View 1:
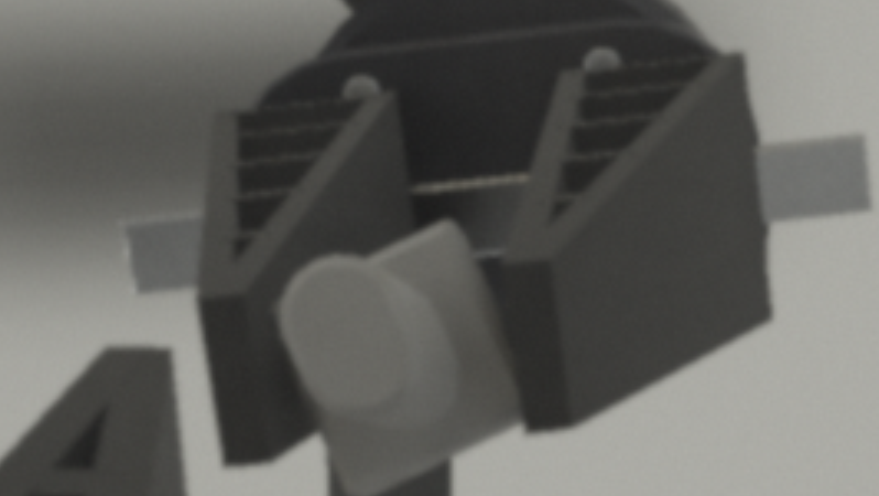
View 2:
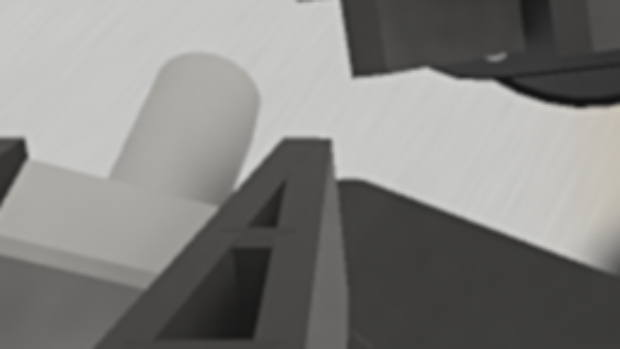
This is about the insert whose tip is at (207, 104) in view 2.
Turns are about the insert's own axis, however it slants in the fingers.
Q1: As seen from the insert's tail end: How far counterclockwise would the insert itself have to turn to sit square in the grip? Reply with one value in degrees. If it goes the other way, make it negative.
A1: +19
